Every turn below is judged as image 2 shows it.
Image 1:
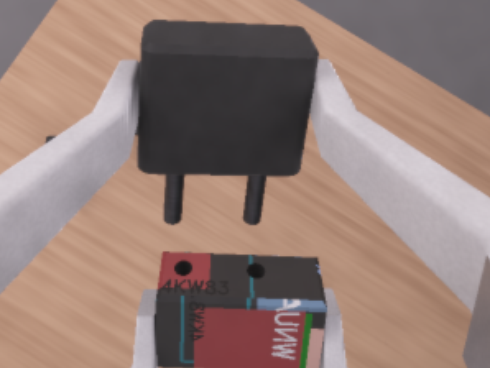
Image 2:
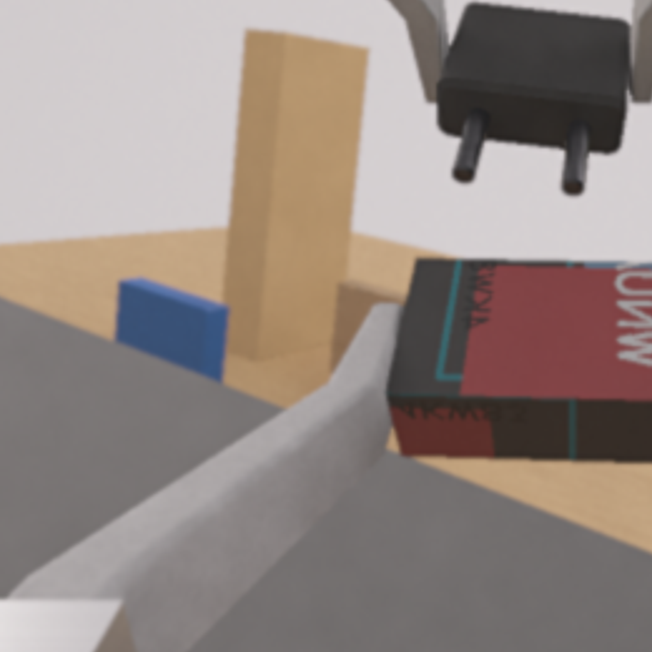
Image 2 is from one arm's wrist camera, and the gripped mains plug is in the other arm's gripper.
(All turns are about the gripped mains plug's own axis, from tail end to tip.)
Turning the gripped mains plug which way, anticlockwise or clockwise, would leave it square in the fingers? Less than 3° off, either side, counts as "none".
Anticlockwise
